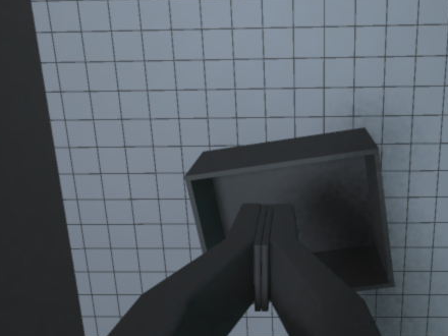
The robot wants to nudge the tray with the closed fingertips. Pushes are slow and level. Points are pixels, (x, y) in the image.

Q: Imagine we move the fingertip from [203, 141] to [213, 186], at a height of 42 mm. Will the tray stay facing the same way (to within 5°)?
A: No.
